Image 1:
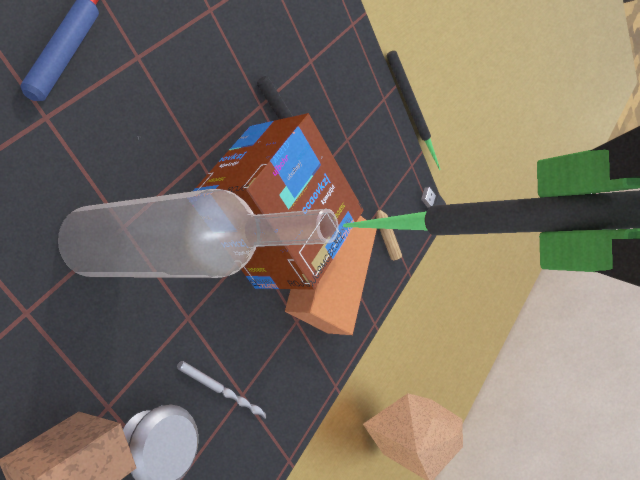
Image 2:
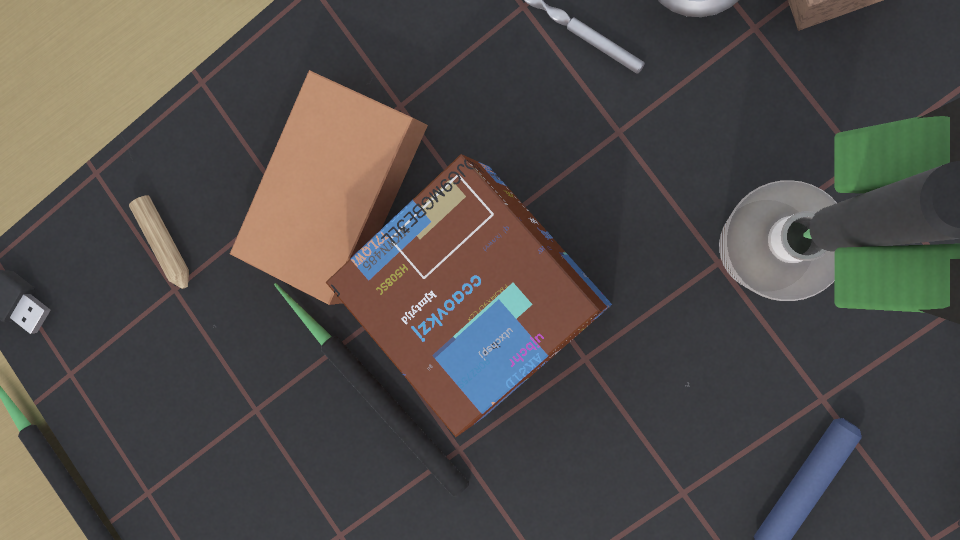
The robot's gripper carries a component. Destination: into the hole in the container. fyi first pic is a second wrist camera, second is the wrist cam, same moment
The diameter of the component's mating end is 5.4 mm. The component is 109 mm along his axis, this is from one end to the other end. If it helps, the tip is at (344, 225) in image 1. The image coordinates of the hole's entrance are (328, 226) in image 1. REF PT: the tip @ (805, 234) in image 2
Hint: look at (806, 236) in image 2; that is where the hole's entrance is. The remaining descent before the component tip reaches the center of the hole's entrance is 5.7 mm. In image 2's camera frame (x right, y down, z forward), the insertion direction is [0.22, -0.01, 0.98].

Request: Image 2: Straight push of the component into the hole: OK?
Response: Not yet. Tilt the component's back end 2.8° left, pivoting on its tip. Then slide it straight in.
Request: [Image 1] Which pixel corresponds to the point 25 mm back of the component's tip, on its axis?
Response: (411, 221)
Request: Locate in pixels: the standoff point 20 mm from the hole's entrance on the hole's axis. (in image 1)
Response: (381, 222)
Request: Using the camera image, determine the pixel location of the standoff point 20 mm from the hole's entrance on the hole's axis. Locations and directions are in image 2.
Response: (817, 233)
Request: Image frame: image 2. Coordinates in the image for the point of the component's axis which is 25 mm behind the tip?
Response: (826, 230)
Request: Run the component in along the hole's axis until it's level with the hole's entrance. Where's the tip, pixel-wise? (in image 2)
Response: (803, 235)
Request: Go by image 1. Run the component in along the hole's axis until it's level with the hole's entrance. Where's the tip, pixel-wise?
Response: (329, 226)
